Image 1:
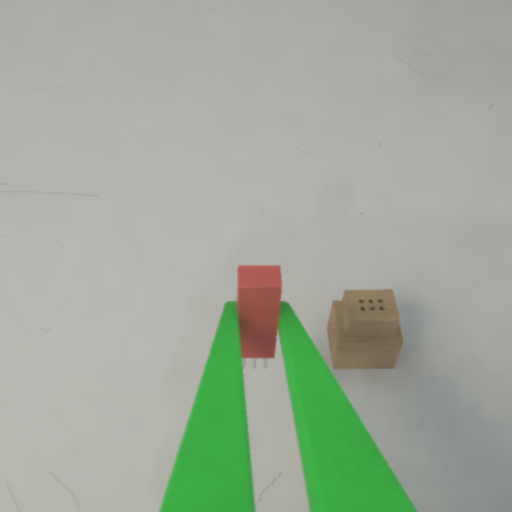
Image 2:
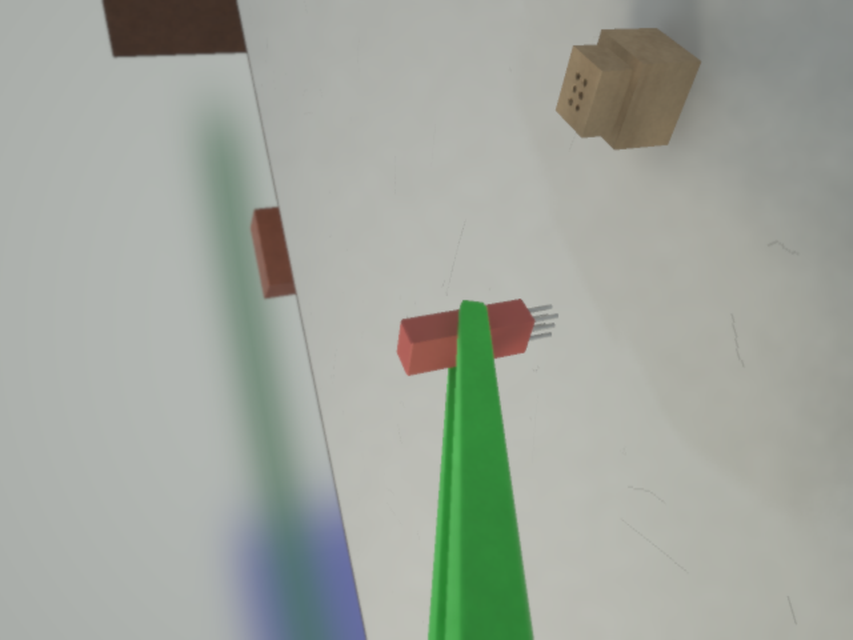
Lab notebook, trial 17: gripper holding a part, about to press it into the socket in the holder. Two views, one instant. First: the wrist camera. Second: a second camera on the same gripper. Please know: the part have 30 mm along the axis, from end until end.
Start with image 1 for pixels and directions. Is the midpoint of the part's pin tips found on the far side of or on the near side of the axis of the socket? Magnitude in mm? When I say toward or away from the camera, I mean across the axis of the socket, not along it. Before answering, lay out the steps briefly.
Image 1: tip at (253,362), socket at (371,304)
Image 2: tip at (550,320), socket at (577,92)
Let g be the gap along the axis, d the offset away from image 1's camera, and s the offset to the right in image 1
s ≈ -25.7 mm
In image 1 it looks -20.2 mm out along the axis: 0.66 g + 0.74 d + 0.07 s = -20.2
In image 2 it looks 41.7 mm across the axis (down is positive): -0.7 d - 0.72 s = 41.7
Solving: g = 9.3 mm, d = -33.1 mm
=> 33.1 mm to the near side
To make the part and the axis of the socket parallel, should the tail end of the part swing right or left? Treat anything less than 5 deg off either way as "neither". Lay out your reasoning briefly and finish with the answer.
Tip at (253,362)
30 mm back along its center line: (259,275)
If it were straight, that would be at (261,276)
The difference has a component of 2.1 px left
At about 4.96 px/mm, that's 2.1 / 4.96 = 0.4 mm
Its tail end leans asin(0.4 / 30) = 1° that way, so its tip points right
=> neither
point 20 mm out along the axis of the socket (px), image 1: (386,252)
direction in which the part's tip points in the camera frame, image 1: [0.01, 0.63, 0.77]
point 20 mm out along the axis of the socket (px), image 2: (481,98)
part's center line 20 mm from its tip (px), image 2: (455,338)
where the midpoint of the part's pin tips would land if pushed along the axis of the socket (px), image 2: (593,312)
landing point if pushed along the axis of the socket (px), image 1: (251,385)
